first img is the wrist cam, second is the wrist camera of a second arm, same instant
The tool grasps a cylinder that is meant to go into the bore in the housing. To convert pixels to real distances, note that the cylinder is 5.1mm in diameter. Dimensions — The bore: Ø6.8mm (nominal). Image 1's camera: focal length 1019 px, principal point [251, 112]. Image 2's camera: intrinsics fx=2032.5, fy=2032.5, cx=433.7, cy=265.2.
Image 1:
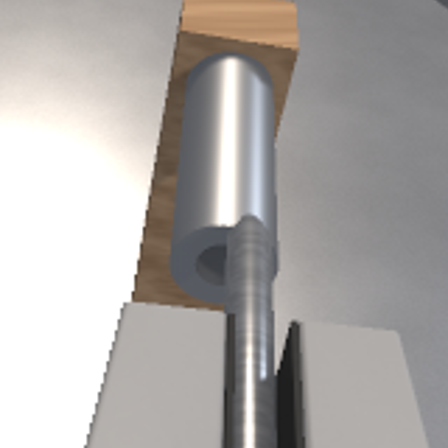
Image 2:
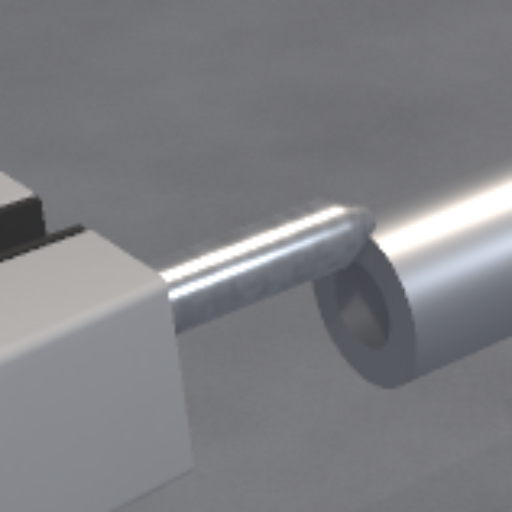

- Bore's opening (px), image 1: [223, 265]
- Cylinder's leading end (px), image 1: [249, 220]
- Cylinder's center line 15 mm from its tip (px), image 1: [249, 318]
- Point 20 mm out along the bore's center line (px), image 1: [219, 402]
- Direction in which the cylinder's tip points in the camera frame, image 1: [0.00, -0.58, 0.81]
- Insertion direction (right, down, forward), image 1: [0.00, -0.58, 0.81]
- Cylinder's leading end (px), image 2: [366, 219]
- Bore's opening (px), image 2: [361, 304]
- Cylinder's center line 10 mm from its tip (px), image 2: [246, 266]
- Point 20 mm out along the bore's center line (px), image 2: [120, 405]
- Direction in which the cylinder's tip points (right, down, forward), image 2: [0.79, -0.33, 0.52]
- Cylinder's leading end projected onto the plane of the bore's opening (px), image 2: [368, 218]
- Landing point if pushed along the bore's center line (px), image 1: [249, 219]
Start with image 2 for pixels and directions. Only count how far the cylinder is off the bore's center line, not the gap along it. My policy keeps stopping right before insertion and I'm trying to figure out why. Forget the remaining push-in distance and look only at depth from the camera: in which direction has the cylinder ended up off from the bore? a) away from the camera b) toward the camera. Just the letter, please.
b
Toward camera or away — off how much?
5.6 mm toward the camera.
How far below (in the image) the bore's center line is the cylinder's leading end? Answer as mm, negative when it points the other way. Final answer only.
-5.5
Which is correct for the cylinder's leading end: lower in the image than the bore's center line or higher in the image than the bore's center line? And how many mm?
5.5 mm higher
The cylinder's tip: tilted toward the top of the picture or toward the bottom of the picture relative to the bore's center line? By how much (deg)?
0 deg
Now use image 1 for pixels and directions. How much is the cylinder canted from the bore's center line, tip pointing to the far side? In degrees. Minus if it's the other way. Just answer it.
0
